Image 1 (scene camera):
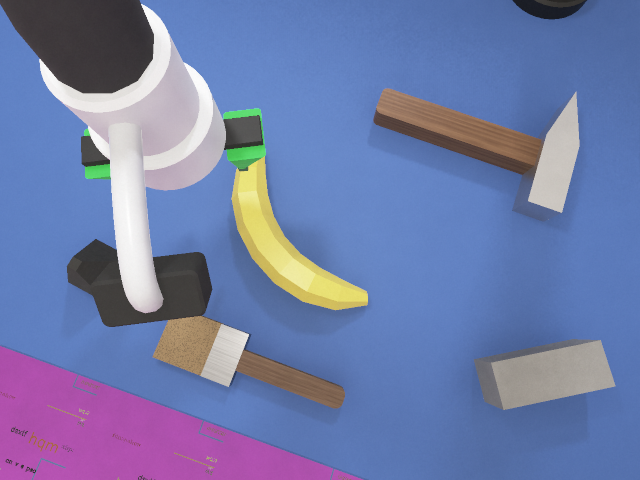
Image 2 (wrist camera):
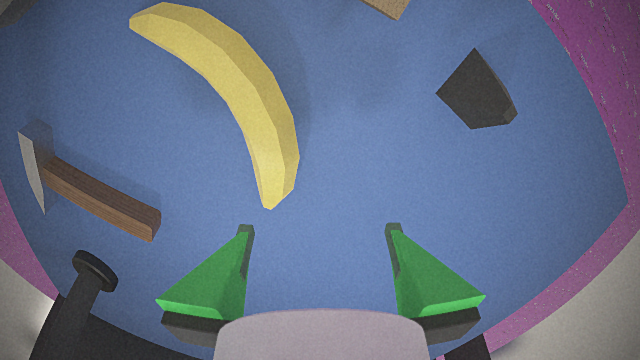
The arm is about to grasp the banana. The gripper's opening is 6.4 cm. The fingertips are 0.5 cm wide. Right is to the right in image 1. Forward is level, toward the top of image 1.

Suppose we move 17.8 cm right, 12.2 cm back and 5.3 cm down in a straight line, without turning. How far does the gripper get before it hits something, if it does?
All the way
